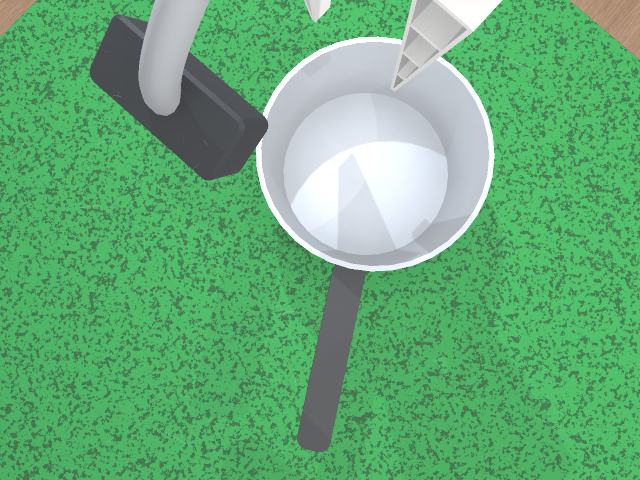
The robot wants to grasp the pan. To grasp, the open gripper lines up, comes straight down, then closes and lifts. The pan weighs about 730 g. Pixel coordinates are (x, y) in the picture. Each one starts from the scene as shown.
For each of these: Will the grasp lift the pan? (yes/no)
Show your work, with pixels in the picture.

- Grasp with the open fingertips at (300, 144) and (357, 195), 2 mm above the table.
Way in: a finger hits the pan at (268, 116).
Answer: no

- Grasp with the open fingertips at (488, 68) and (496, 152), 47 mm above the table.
Way in: clear.
Between the pads: nothing. They close 4 mm to the side of it.
Answer: no
